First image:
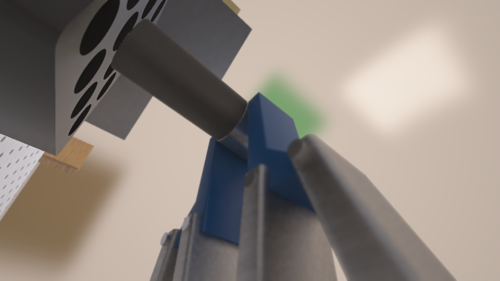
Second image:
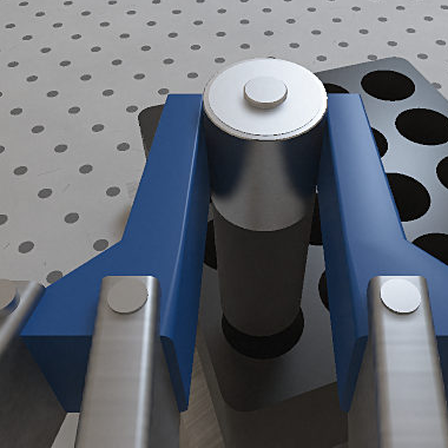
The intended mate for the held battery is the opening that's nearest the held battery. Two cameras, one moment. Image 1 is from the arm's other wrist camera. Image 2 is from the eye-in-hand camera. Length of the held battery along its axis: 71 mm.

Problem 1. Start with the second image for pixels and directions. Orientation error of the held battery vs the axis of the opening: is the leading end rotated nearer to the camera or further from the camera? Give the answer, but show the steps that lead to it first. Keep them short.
If it were straight, the held battery would be seen about 33° from end-on
It's seen about 28° from end-on
Its back end leans 33 - 28 = 5° nearer to the camera, so its leading end points further from the camera
So: further

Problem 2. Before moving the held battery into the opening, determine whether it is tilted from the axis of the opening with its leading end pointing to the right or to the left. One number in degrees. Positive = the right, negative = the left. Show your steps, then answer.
Leading end at [260, 298]
50 mm back along its center line: [263, 173]
If it were straight, that would be at [259, 158]
The difference has a component of 3.7 px to the right
At about 5.09 px/mm, that's 3.7 / 5.09 = 0.7 mm
Its back end leans asin(0.7 / 50) = 1° that way, so its leading end points to the left
So: -1

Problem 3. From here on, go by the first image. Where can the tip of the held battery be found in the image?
[129, 43]

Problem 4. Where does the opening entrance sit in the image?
[100, 26]

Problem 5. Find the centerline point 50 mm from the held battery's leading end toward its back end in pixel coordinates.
[238, 126]

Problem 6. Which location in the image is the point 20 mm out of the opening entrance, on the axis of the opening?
[157, 65]

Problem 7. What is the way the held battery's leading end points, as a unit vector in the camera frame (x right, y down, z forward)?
[-0.74, -0.55, -0.40]

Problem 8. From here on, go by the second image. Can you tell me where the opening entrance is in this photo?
[262, 320]

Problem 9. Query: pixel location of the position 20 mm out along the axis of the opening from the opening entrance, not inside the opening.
[262, 277]

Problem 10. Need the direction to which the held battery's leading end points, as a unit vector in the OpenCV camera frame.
[-0.02, 0.67, 0.74]

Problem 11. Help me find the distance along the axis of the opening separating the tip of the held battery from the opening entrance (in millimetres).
9.0 mm

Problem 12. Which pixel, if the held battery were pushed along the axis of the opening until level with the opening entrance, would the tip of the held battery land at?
[260, 317]

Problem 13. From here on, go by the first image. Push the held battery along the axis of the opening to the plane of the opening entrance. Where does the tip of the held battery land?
[102, 24]
